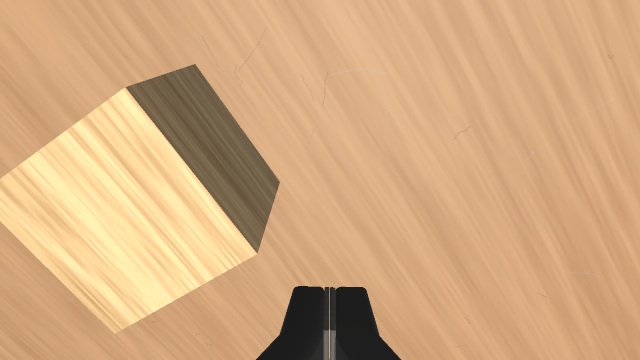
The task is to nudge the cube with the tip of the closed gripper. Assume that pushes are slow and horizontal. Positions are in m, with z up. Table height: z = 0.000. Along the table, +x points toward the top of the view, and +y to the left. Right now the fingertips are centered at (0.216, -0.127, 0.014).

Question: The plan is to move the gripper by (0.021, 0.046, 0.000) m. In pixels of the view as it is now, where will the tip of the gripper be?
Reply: (172, 242)

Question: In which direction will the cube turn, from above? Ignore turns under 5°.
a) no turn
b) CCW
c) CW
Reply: c

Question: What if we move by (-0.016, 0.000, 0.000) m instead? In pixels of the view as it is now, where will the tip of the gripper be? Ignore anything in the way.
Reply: (329, 346)

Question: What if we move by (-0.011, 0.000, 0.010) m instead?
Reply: (329, 359)
